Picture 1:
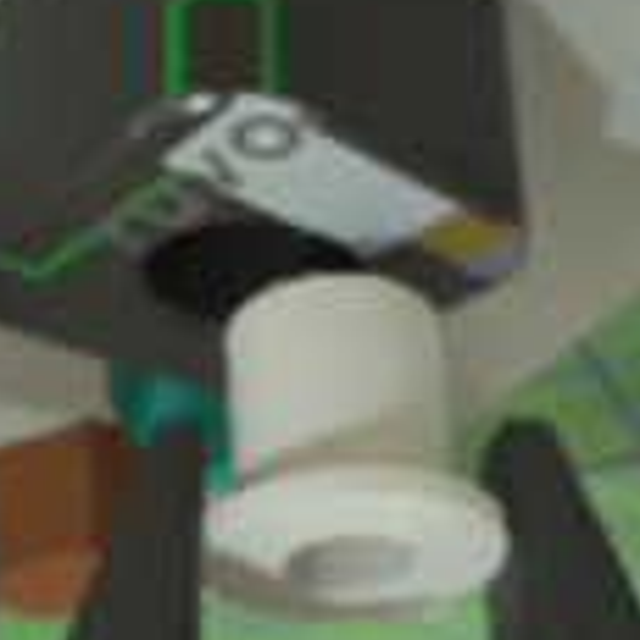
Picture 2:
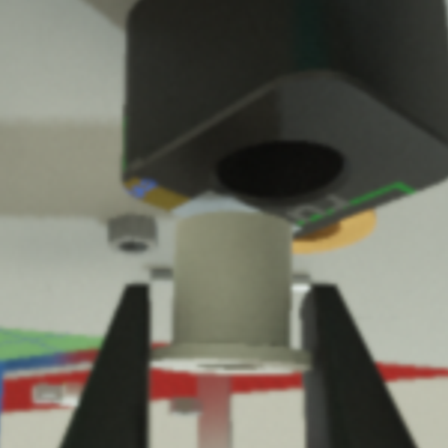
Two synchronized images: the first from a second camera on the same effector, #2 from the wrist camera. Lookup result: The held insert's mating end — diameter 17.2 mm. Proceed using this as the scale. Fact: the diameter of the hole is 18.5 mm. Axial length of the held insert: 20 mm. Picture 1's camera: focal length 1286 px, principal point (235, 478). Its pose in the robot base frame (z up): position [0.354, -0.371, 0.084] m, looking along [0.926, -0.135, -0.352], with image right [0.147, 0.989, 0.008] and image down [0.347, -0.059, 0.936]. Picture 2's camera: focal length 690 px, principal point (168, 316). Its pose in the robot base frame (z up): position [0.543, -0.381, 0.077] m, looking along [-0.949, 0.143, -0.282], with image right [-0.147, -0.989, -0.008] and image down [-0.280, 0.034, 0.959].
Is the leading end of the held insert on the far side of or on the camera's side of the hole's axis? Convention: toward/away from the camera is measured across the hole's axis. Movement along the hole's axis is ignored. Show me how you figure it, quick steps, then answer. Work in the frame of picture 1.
Picture 1: leading end at (331, 338), hole at (249, 285)
Picture 2: leading end at (233, 228), hole at (279, 177)
Let g be the gap along the axis, d the offset away from picture 1's camera, and s the offset to the right in picture 1
s ≈ 6.7 mm
In picture 1 it looks 4.5 mm out along the axis: 0.87 g + 0.49 d - 0.02 s = 4.5
In picture 2 it looks 6.9 mm out along the axis: 0.89 g - 0.46 d - 0.06 s = 6.9
Solving: g = 6.8 mm, d = -2.7 mm
Answer: camera's side
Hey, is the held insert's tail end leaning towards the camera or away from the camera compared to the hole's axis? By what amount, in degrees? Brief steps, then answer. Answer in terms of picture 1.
Leading end at (331, 338)
20 mm back along its center line: (349, 558)
If it were straight, that would be at (340, 570)
The difference has a component of 9.8 px towards the camera
At about 3.79 px/mm, that's 9.8 / 3.79 = 2.6 mm
Its tail end leans asin(2.6 / 20) = 7° that way, so its leading end points away from the camera
Answer: towards, 7°
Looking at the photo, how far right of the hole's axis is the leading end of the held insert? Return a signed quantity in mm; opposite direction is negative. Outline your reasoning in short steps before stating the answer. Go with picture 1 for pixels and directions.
Leading end at (331, 338), hole at (249, 285)
Gap along the axis ≈ 6.8 mm
Pushed straight in, it lands at (328, 266)
Its miss has a component of 79.3 px right
Scale that way ≈ 11.76 px/mm
Offset = 79.3 / 11.76 = 6.7 mm
Answer: 6.7
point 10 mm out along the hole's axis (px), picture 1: (251, 389)
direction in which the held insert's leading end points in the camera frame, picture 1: [-0.03, -0.88, 0.47]
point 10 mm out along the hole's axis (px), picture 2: (282, 240)
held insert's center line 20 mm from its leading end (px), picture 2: (230, 363)
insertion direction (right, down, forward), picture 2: [0.01, -0.96, 0.28]
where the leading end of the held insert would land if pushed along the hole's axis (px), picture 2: (232, 186)
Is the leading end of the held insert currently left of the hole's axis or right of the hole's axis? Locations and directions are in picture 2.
left
